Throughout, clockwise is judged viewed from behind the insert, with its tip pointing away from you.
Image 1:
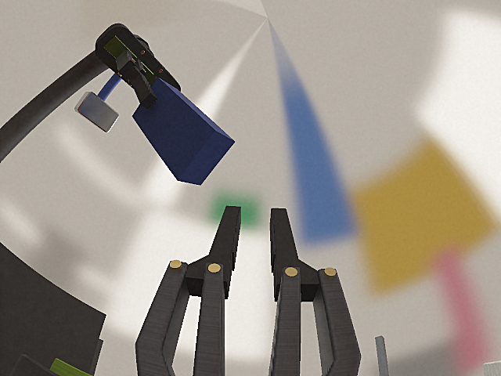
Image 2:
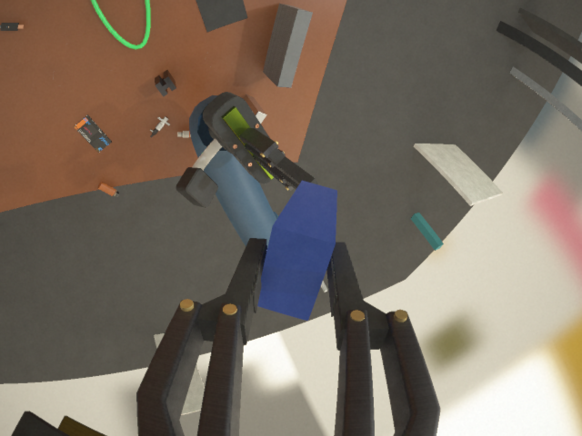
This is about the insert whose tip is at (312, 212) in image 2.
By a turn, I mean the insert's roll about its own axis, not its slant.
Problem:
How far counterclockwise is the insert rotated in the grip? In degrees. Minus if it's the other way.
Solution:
-11
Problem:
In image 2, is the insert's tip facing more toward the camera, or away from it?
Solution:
away
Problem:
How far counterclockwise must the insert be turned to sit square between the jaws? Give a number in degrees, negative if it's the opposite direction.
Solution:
+11
